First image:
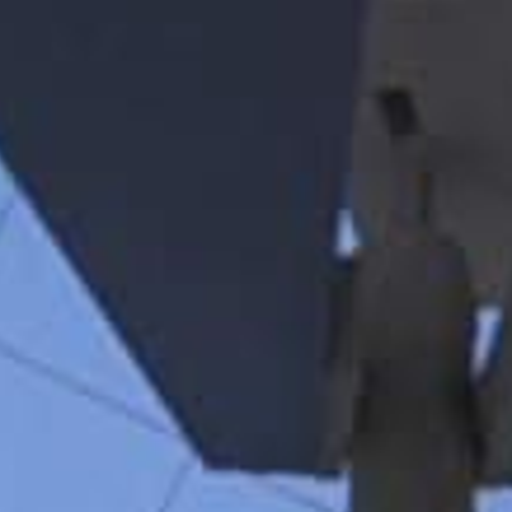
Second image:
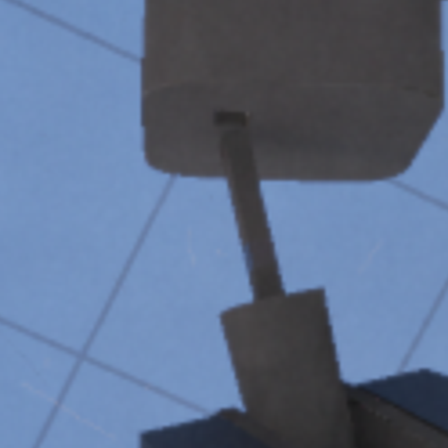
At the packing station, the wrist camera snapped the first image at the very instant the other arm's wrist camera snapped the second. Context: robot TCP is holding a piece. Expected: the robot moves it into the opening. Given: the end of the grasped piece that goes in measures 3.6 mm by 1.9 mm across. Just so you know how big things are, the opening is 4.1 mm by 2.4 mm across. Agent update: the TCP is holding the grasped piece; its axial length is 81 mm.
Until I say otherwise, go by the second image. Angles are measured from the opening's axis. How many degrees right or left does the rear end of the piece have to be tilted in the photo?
14.0° left.
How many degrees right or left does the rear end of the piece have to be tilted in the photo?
14.0° left.
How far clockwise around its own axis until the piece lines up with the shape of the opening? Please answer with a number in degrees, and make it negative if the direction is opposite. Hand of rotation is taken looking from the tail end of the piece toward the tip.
-4.3
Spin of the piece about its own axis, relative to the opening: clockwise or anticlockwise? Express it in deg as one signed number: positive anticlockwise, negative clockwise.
-4.3
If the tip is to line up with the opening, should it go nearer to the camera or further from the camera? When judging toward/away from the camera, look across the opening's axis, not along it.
Nearer
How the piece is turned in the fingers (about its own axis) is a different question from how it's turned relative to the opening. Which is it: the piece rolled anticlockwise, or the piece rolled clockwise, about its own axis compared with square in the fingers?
Anticlockwise
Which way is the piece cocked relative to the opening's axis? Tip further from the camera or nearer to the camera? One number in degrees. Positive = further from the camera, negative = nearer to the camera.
-5.4
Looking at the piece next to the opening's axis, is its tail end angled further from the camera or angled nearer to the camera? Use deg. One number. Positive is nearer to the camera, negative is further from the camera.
-5.4
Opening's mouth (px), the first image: (399, 114)
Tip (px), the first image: (413, 155)
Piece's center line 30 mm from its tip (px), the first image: (413, 481)
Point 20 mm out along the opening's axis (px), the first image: (315, 312)
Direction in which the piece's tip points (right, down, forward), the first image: [0.04, -0.78, 0.62]
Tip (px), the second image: (232, 136)
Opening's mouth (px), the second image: (232, 119)
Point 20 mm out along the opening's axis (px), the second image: (226, 384)
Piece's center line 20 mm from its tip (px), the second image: (291, 391)
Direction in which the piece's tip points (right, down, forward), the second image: [-0.21, -0.94, 0.25]
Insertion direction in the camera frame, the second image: [0.03, -0.94, 0.34]
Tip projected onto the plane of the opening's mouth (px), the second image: (232, 131)
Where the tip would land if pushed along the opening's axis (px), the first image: (414, 151)
